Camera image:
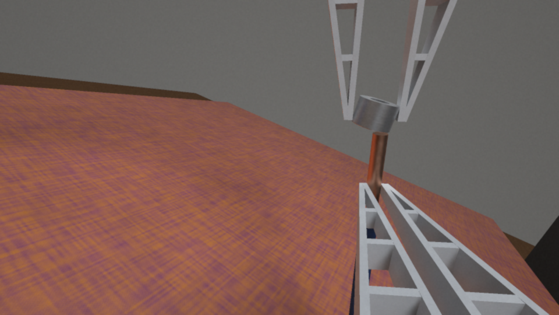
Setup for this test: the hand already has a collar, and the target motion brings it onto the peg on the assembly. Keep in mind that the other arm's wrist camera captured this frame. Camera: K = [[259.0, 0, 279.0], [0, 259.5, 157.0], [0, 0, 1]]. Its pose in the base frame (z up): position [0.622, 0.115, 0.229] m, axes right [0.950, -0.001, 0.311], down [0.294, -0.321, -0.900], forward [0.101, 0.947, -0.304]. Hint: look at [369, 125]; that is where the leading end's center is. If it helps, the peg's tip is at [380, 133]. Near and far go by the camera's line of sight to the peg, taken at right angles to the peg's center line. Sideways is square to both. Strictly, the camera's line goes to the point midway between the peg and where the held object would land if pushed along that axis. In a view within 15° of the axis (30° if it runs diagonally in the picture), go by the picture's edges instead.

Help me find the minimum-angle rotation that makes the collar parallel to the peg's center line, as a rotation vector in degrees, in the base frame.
[-3, -14, -1]
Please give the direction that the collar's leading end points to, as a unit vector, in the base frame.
[0.08, 0.07, -0.99]
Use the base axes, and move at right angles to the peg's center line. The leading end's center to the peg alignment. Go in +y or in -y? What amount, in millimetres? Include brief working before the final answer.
Move right ≈ 5.6 mm, along [0.89, -0.35, 0.29]
Move away from the camera ≈ 4.8 mm, along [0.33, 0.93, 0.13]
y: 5.6 × -0.35 + 4.8 × 0.93 = 2.5 mm
So: +y, 2.5 mm
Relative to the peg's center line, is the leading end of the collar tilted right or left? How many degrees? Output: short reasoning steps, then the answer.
Leading end at [369, 125]
10 mm back along its center line: [377, 107]
If it were straight, that would be at [372, 106]
The difference has a component of 5.1 px right
At about 2.11 px/mm, that's 5.1 / 2.11 = 2.4 mm
Its tail end leans asin(2.4 / 10) = 14° that way, so its leading end points left
So: Left, 14°
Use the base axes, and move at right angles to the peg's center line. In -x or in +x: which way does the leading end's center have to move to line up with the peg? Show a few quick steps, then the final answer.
Move right ≈ 5.6 mm, along [0.89, -0.35, 0.29]
Move away from the camera ≈ 4.8 mm, along [0.33, 0.93, 0.13]
x: 5.6 × 0.89 + 4.8 × 0.33 = 6.6 mm
So: +x
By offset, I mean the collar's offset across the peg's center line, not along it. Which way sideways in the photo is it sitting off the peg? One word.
left
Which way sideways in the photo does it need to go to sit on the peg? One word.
right
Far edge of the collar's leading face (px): [370, 122]
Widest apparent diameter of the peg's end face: 16 px
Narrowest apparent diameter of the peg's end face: 4 px
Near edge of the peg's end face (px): [380, 135]
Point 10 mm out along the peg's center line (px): [382, 114]
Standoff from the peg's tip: 4.7 mm
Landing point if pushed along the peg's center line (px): [368, 134]
